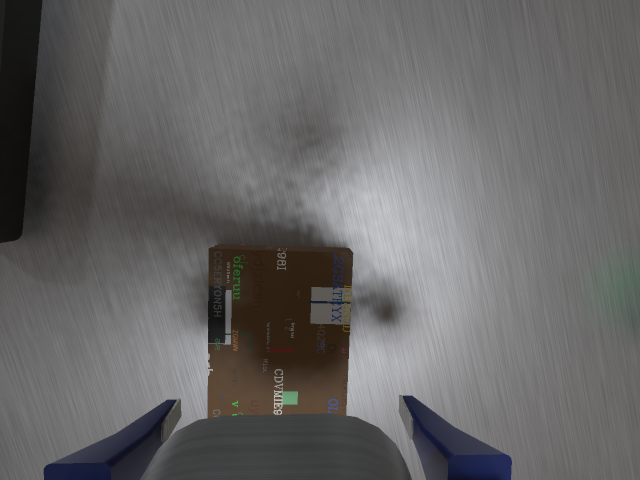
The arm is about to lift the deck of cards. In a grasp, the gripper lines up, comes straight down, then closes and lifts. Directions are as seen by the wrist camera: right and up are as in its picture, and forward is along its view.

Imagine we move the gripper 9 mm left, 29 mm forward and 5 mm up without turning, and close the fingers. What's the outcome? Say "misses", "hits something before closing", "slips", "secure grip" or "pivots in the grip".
misses
